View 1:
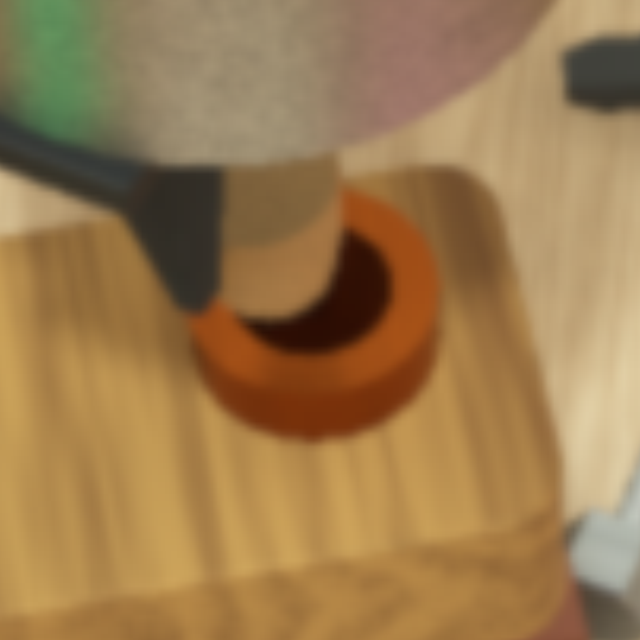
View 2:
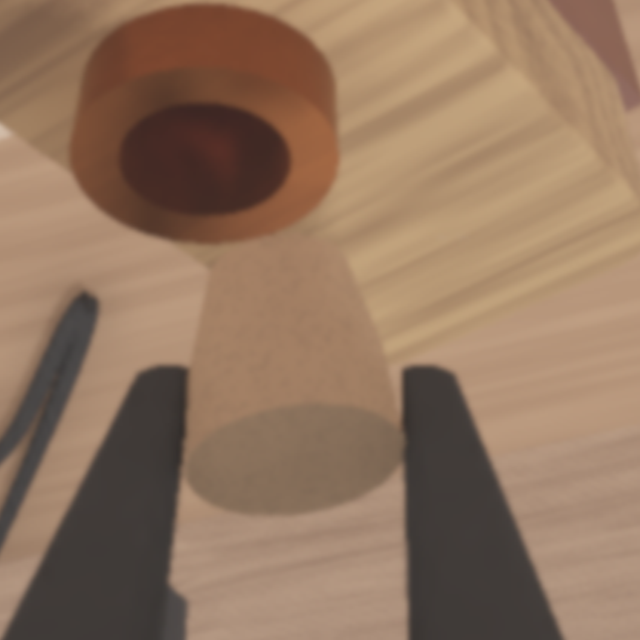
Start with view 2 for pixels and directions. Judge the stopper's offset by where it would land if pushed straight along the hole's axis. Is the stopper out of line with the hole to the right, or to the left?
right

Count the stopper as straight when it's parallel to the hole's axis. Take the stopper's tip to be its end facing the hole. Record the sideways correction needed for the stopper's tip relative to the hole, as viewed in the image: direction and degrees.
Right, 5°
